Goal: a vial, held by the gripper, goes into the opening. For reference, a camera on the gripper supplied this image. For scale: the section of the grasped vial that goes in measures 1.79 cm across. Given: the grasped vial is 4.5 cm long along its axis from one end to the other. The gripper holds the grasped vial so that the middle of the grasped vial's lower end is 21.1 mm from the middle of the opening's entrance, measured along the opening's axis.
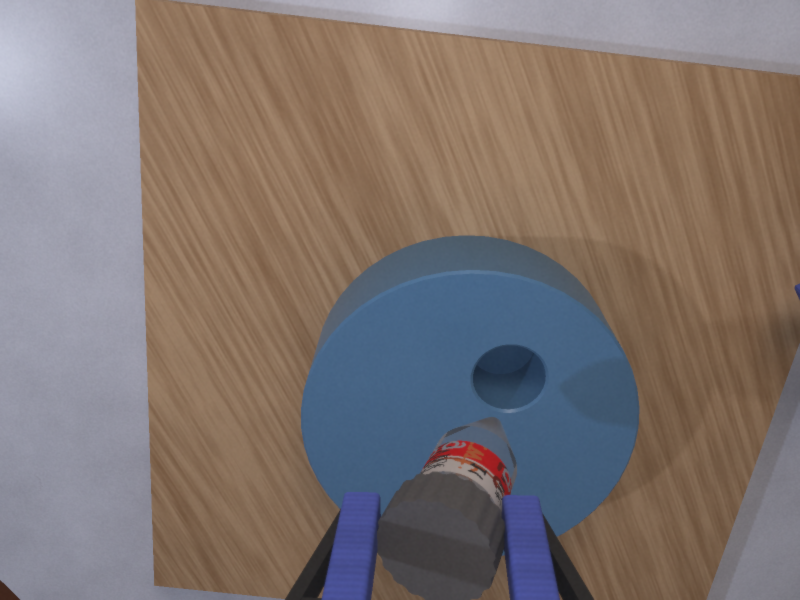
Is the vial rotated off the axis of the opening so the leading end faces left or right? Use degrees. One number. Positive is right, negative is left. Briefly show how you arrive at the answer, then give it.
Leading end at (492, 425)
30 mm back along its center line: (457, 502)
If it were straight, that would be at (506, 511)
The difference has a component of 47.0 px left
At about 5.17 px/mm, that's 47.0 / 5.17 = 9.1 mm
Its back end leans asin(9.1 / 30) = 18° that way, so its leading end points right
=> 18
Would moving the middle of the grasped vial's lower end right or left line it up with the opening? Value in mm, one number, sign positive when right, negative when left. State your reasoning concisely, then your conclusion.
Leading end at (492, 425), opening at (509, 379)
Gap along the axis ≈ 21.1 mm
Pushed straight in, it lands at (485, 380)
Its miss has a component of 23.9 px left
Scale that way ≈ 3.9 px/mm
Offset = 23.9 / 3.9 = 6.1 mm
=> 6.1
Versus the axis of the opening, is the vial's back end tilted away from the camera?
No
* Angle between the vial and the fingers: 17 degrees
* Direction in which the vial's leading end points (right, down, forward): [0.34, -0.35, 0.88]
